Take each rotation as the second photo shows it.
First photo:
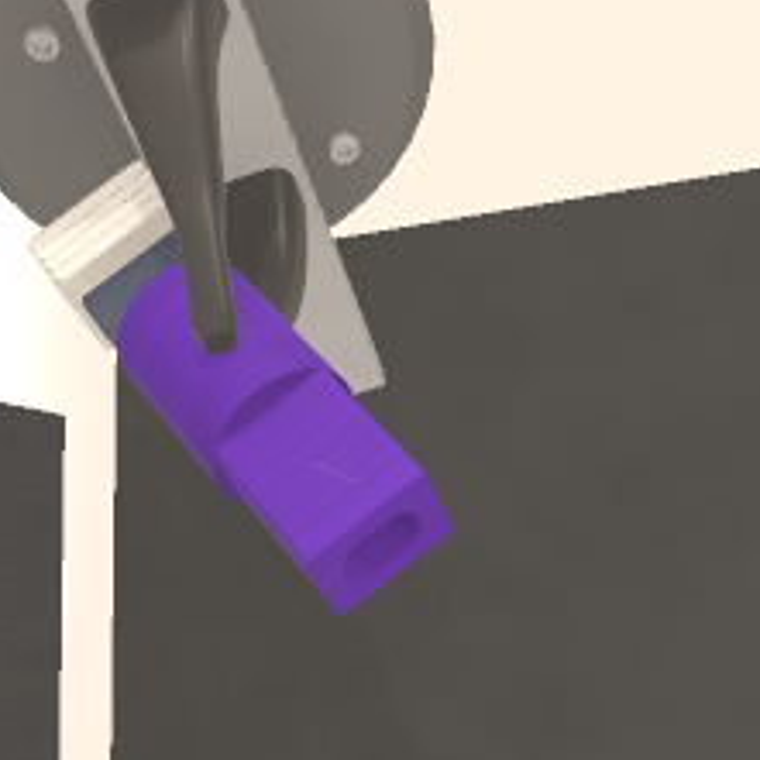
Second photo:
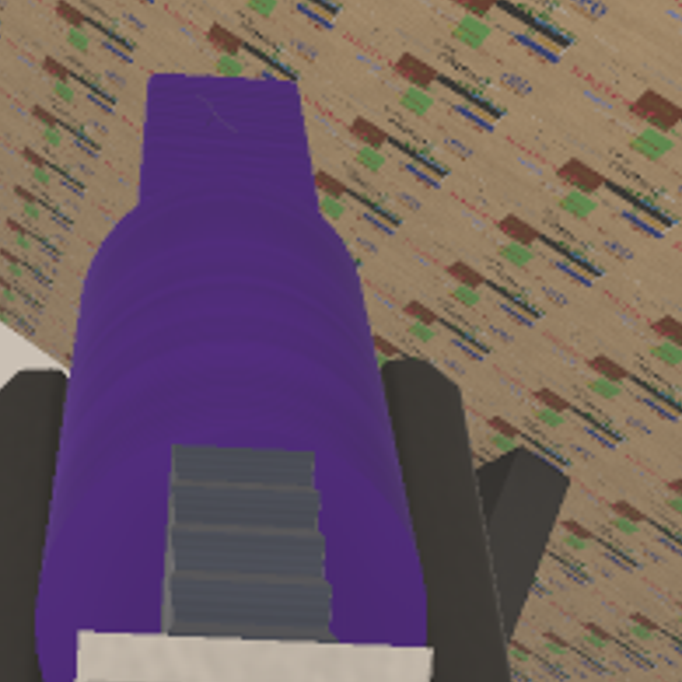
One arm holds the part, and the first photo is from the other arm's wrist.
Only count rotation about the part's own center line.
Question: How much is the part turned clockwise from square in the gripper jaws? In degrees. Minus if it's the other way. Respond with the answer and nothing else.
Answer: 4.6
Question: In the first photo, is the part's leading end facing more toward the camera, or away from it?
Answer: Toward
